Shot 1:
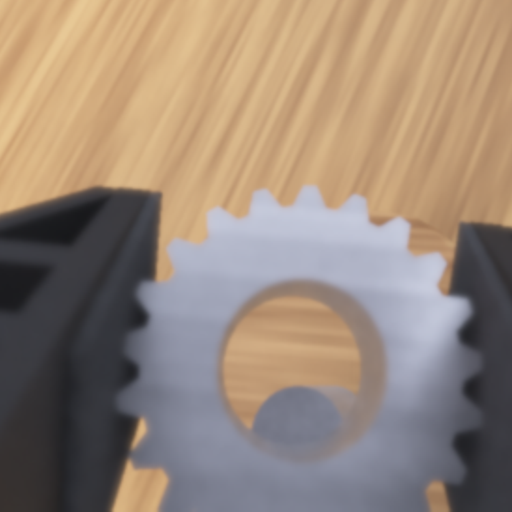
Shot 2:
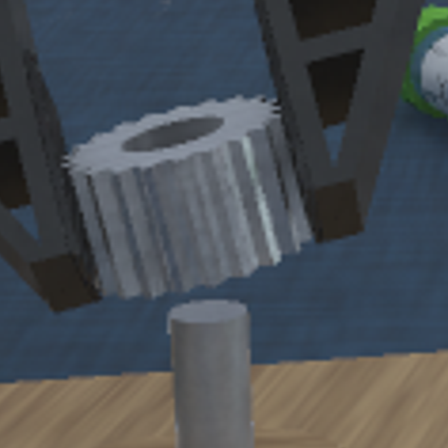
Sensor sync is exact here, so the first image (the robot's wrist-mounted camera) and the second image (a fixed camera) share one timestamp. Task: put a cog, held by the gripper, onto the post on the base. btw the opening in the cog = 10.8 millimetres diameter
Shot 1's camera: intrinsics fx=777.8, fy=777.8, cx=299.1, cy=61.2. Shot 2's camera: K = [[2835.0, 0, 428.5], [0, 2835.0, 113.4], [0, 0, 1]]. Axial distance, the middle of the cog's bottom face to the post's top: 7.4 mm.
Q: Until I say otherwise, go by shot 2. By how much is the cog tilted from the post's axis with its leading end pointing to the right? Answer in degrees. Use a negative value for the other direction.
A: 11.3

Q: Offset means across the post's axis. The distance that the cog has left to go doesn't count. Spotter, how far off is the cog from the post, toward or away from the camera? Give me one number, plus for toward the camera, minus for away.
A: +5.4 mm

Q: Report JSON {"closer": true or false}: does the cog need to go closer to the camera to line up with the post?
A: {"closer": false}

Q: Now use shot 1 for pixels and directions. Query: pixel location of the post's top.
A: x=297, y=438

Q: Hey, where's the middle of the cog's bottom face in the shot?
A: x=292, y=368

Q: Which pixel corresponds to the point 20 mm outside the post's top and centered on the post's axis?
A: x=251, y=458

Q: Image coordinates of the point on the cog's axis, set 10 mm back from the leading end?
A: x=299, y=367

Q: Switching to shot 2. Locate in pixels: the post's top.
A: x=208, y=311

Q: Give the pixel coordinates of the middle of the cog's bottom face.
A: x=204, y=255

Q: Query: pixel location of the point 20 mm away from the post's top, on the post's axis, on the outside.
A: x=197, y=122

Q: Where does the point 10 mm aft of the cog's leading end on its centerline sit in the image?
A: x=180, y=162

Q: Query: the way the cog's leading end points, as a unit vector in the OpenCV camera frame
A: [0.23, 0.94, 0.24]

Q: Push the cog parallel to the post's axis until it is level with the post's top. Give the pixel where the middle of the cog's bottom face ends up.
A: x=208, y=326

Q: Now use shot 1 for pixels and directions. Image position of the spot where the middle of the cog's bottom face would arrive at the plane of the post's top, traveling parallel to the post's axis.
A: x=305, y=369
